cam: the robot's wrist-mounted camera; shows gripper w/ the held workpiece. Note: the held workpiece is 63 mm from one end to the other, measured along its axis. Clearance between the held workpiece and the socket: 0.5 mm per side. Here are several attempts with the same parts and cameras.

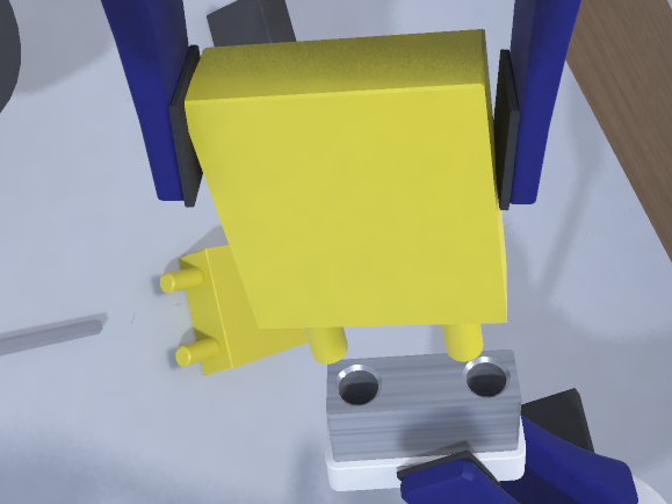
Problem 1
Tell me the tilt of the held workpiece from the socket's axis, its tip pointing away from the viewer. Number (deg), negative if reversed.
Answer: 0
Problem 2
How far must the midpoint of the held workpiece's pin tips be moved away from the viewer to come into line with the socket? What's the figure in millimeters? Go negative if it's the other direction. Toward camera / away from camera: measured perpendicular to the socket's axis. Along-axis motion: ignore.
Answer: 2.3
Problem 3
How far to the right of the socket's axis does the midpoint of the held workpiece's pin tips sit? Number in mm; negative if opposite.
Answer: -4.4
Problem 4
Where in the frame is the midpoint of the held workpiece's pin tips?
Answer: (396, 349)
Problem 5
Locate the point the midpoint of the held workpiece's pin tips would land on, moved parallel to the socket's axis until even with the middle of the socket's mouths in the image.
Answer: (399, 392)
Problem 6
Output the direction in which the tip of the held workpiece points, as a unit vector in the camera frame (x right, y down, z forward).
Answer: [0.13, 0.79, 0.60]
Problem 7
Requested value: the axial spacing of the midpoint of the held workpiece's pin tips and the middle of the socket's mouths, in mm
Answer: 12.9 mm

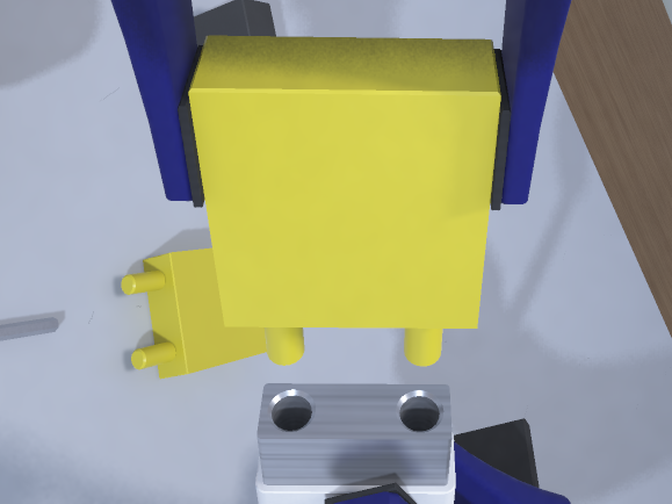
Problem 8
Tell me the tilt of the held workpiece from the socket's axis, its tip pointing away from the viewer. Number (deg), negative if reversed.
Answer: 0
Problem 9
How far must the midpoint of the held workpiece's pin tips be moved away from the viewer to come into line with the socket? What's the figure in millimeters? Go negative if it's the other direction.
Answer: 0.0
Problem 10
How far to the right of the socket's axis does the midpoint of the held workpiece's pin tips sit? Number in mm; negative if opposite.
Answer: 0.0
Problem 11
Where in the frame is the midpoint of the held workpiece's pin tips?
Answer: (354, 352)
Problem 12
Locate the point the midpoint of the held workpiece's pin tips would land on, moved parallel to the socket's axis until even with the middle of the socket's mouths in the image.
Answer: (355, 410)
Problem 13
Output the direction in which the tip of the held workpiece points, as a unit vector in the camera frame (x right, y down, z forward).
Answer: [-0.02, 0.81, 0.59]
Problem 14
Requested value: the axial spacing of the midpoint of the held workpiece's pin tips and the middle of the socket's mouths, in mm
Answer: 17.6 mm

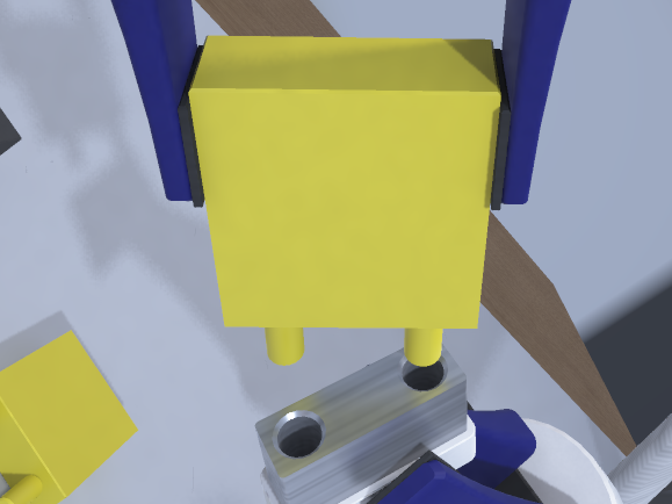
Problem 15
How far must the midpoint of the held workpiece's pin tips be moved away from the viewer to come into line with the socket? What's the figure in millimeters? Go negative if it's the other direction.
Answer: -7.5
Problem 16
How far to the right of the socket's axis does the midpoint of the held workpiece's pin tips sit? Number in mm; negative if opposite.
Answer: -0.3
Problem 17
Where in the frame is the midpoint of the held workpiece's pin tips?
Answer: (354, 352)
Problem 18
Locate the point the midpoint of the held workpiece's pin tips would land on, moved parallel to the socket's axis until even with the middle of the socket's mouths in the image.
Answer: (356, 365)
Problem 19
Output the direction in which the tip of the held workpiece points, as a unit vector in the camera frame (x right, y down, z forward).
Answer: [-0.02, 0.81, 0.59]
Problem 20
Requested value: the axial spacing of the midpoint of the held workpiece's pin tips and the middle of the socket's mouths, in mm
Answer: 3.9 mm

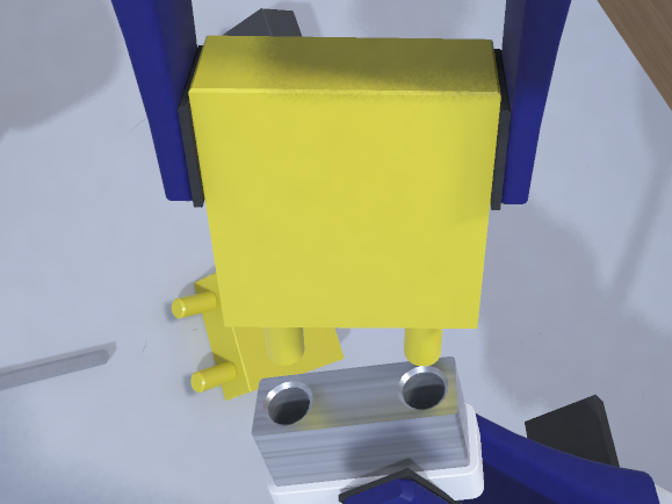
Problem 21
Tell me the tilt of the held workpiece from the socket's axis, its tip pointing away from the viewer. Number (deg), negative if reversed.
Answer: 4
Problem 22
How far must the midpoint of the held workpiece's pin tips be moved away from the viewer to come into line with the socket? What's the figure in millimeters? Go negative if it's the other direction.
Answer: -5.2
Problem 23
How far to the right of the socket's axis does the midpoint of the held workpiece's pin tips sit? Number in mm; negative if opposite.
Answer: 2.3
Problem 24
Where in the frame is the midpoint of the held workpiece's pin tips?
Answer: (354, 352)
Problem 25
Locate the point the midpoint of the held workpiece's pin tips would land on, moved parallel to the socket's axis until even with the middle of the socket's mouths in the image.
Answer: (359, 368)
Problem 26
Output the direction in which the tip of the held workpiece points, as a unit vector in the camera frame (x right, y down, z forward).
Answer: [-0.02, 0.81, 0.59]
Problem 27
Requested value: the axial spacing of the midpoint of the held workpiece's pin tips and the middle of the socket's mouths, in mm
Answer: 4.6 mm

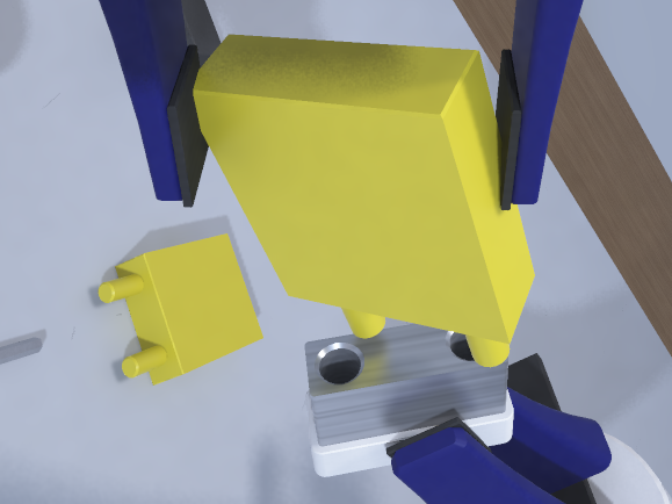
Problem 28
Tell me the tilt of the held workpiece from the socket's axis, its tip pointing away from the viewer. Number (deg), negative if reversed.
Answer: 2
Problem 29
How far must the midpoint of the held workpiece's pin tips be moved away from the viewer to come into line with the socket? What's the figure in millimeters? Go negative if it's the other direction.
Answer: 0.9
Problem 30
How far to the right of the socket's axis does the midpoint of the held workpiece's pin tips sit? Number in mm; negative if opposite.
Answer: 4.3
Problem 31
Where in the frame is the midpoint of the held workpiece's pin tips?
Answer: (428, 338)
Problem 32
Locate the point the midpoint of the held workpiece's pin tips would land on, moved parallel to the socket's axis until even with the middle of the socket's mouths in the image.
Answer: (428, 354)
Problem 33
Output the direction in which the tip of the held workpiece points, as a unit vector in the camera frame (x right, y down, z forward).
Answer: [0.24, 0.75, 0.61]
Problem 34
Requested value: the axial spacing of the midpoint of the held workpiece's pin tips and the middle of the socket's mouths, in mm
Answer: 4.9 mm

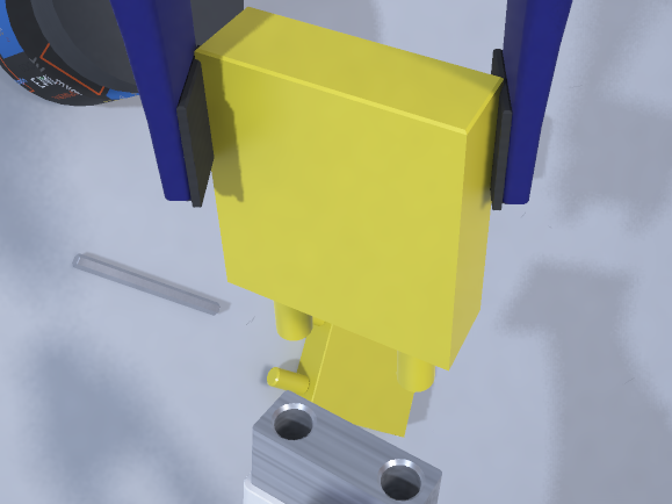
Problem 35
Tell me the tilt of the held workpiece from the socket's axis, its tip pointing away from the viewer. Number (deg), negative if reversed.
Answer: 8
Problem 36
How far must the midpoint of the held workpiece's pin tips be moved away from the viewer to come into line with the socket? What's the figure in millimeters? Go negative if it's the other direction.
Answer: -0.1
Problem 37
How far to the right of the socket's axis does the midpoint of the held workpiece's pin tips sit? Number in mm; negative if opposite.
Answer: -0.2
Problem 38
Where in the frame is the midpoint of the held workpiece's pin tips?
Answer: (353, 352)
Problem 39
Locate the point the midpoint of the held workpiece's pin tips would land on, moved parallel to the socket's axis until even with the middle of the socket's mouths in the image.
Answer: (344, 449)
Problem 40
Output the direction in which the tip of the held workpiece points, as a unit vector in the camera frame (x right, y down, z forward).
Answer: [-0.02, 0.81, 0.59]
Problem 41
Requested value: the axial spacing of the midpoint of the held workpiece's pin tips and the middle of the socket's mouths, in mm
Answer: 25.1 mm

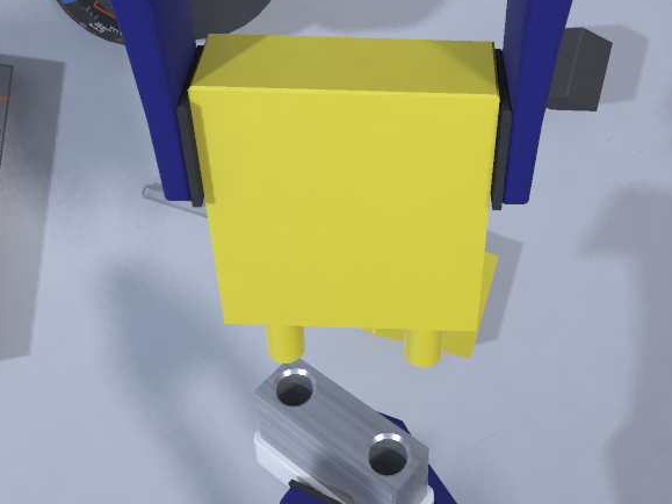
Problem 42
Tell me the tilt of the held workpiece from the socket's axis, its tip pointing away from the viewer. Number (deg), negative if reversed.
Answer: 0
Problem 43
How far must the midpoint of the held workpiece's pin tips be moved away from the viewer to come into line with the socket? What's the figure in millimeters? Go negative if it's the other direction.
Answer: 3.5
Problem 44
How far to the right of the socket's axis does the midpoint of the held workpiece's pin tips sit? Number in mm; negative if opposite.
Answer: 3.3
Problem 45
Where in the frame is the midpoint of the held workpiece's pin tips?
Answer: (354, 351)
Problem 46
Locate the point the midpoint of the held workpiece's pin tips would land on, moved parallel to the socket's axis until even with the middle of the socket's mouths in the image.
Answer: (357, 434)
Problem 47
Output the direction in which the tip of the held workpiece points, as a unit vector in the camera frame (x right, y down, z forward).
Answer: [-0.02, 0.80, 0.59]
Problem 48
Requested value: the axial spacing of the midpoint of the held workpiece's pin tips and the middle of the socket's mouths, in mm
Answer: 25.8 mm

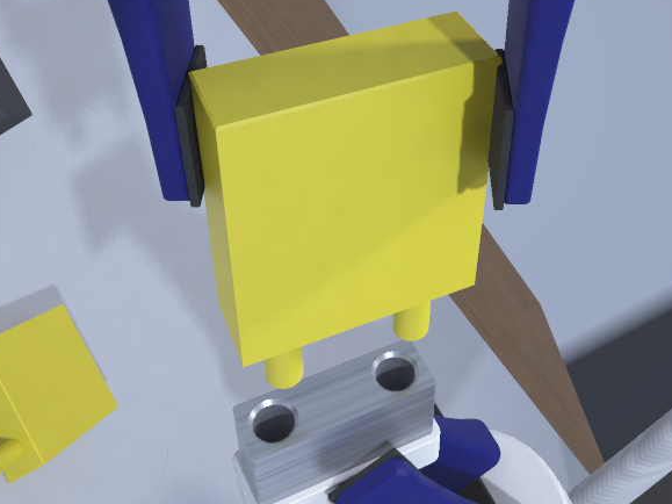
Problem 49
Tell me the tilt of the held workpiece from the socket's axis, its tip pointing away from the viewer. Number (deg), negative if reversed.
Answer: 1
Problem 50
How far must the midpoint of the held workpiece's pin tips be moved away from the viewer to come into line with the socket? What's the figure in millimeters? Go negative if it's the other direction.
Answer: -1.1
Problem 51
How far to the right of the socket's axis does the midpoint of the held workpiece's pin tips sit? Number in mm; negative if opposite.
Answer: 2.7
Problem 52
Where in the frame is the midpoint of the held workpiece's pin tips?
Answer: (349, 350)
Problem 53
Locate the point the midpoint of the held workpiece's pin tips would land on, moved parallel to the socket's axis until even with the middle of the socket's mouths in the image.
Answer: (350, 389)
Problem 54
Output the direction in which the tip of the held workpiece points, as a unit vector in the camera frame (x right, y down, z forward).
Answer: [-0.04, 0.80, 0.60]
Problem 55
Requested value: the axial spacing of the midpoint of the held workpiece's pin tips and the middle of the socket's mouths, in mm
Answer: 11.4 mm
